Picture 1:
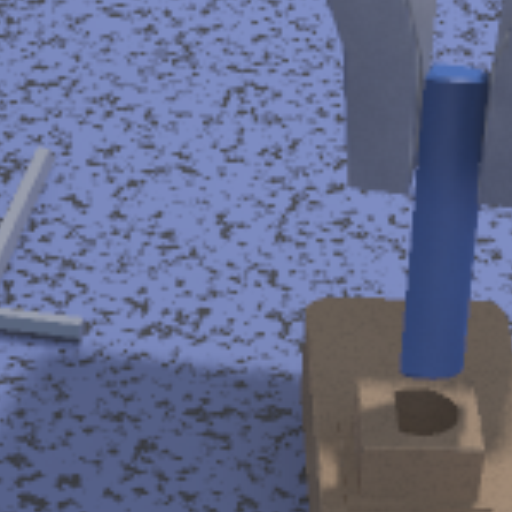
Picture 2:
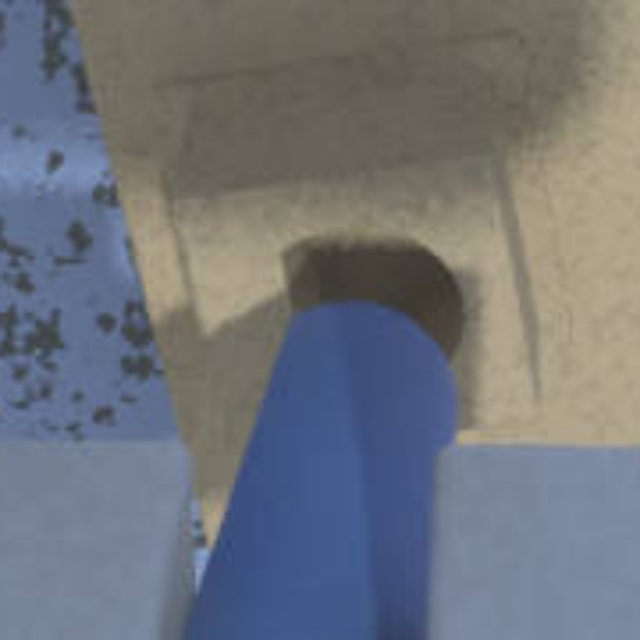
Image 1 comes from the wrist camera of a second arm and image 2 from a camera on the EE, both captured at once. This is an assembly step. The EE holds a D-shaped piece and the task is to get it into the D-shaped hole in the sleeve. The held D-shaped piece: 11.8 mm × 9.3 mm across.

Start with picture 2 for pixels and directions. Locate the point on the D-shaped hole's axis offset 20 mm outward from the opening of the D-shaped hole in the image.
[335, 559]
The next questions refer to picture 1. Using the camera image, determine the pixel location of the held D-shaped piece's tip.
[423, 369]
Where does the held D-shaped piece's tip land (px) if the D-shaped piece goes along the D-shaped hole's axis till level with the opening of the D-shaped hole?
[419, 411]
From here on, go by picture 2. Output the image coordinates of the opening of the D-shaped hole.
[358, 317]
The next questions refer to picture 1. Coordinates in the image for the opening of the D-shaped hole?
[419, 411]
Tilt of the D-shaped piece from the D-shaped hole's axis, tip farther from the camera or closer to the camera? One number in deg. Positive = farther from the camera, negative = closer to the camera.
-18
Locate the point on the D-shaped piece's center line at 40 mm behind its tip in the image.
[448, 99]
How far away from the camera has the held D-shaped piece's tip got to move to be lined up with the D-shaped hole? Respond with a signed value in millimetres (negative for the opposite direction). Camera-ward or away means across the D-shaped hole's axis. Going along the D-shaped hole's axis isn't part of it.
0
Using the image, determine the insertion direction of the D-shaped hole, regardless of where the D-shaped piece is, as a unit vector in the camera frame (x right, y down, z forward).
[-0.06, 0.73, 0.68]
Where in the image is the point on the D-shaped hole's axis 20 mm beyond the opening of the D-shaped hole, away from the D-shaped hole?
[431, 300]
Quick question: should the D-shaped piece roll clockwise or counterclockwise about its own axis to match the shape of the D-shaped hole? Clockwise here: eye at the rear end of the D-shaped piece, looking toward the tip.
counterclockwise
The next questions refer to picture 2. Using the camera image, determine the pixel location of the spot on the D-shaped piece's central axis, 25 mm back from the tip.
[303, 607]
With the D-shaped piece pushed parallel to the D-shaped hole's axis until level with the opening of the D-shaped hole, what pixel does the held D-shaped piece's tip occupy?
[358, 317]
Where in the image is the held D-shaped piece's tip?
[350, 404]
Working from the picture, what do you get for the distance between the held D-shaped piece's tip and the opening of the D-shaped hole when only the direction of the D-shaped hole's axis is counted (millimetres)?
8 mm
